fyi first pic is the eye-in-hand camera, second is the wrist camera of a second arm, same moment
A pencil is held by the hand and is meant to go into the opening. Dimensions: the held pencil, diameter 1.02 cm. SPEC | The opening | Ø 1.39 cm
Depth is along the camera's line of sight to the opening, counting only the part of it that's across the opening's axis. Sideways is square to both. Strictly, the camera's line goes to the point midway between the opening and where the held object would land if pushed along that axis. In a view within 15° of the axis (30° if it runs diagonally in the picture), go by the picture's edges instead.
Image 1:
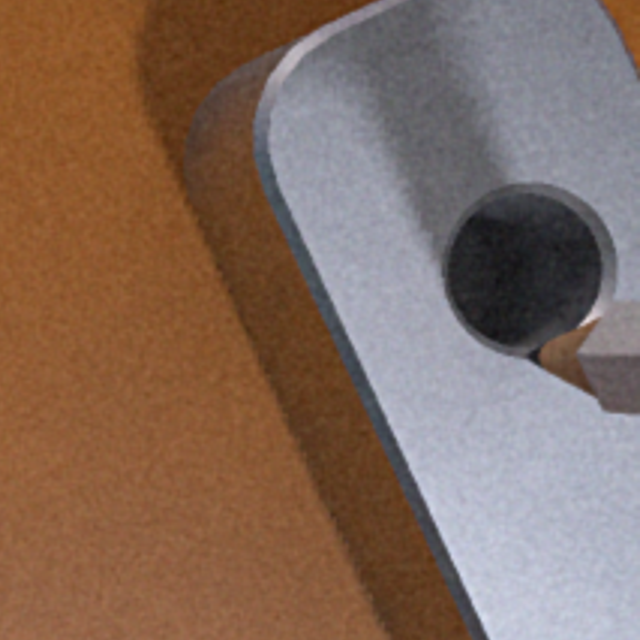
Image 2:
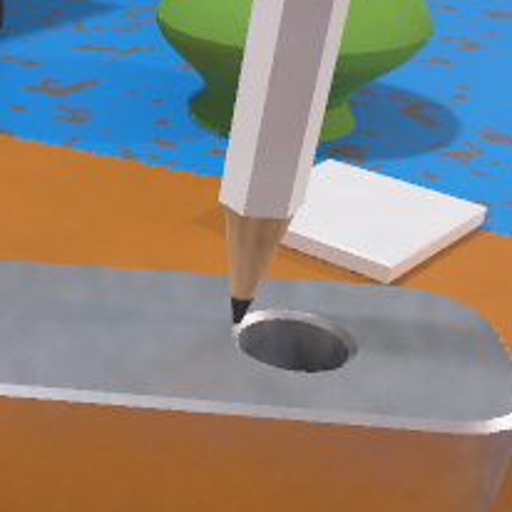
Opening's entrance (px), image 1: (530, 270)
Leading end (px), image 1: (532, 356)
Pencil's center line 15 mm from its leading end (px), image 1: (624, 358)
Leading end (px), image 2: (236, 322)
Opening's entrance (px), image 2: (293, 339)
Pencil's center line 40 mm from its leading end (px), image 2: (299, 11)
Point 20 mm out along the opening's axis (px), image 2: (328, 196)
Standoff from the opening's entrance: 0.2 mm
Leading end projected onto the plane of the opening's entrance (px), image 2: (236, 323)
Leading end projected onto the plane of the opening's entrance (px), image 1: (531, 356)
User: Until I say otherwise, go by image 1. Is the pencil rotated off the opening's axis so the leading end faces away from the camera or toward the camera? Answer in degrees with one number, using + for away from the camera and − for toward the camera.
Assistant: 0
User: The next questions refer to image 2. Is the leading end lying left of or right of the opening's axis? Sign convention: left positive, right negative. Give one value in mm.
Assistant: 7.5
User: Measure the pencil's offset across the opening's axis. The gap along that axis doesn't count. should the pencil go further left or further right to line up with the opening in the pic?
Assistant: further right
